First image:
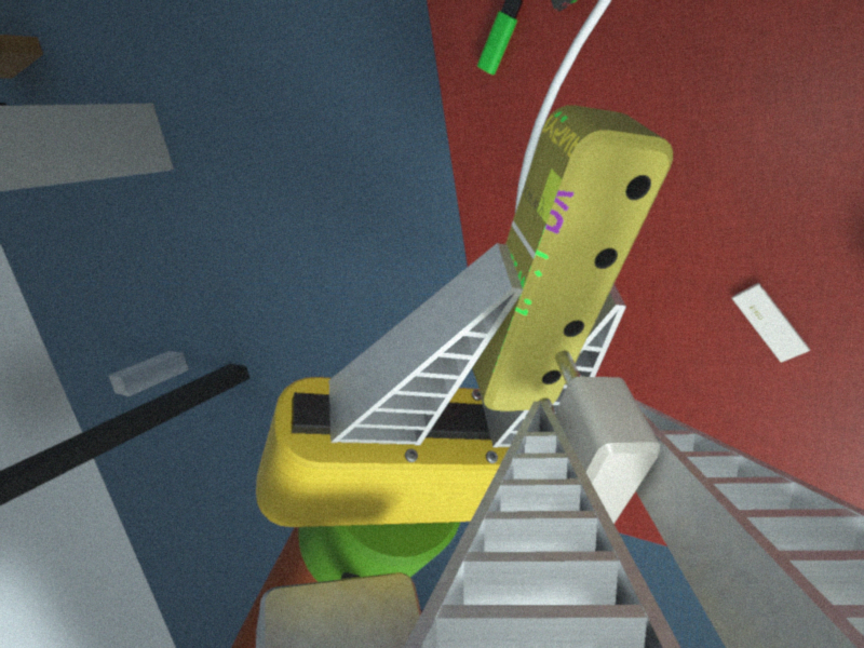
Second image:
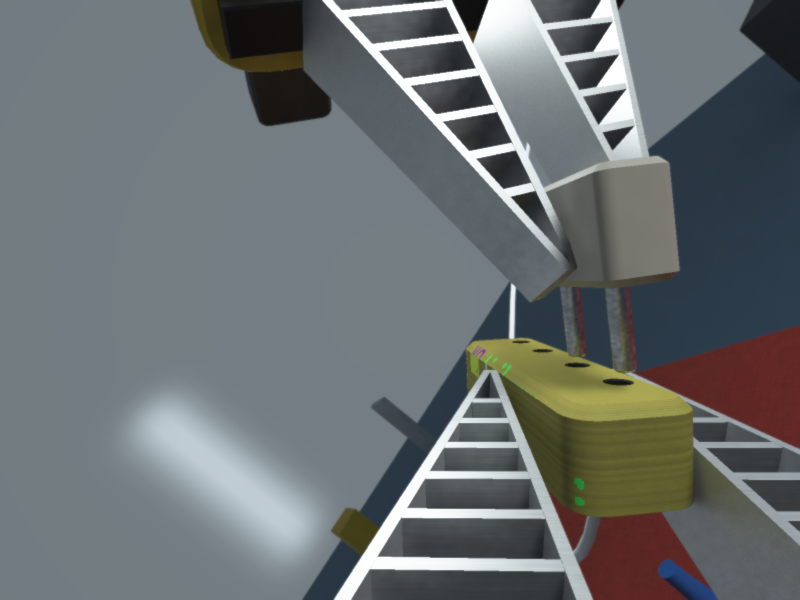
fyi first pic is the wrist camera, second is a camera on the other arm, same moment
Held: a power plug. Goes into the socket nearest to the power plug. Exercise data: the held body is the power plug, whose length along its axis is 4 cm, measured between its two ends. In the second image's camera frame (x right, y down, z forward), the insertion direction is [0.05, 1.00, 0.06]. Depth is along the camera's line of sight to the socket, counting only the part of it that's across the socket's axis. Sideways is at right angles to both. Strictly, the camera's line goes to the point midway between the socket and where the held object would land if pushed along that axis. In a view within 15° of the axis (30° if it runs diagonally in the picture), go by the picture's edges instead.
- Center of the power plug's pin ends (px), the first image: (552, 379)
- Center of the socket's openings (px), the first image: (562, 353)
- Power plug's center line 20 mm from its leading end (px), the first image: (575, 433)
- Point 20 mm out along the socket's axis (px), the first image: (592, 405)
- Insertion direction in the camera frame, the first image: [-0.19, -0.63, 0.76]
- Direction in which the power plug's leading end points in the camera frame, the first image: [-0.11, -0.62, 0.78]
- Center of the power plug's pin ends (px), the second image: (599, 362)
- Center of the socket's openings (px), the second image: (595, 372)
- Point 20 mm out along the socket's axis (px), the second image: (593, 288)
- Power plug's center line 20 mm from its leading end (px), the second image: (589, 273)
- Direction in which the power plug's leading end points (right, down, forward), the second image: [0.13, 0.99, 0.06]
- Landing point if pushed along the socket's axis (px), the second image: (599, 379)
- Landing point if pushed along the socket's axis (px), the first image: (547, 370)

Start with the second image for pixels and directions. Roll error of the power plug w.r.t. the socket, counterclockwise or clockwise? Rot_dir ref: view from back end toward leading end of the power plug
Counterclockwise

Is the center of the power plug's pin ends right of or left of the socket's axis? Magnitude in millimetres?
1 mm right

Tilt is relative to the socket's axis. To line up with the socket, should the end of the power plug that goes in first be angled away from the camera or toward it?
toward

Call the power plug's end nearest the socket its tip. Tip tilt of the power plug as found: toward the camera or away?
As found, the tip is tilted 2° away from the camera.

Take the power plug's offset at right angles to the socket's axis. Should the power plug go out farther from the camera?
Yes

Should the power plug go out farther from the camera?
Yes

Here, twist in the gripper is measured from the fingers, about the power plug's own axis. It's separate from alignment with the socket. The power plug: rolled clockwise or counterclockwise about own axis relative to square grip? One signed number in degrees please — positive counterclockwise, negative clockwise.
-10

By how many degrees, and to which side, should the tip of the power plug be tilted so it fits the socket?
4° to the left

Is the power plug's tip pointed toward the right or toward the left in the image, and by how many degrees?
Toward the right, 4°

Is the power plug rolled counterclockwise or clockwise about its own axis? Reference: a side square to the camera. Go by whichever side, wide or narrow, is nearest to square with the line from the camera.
Counterclockwise
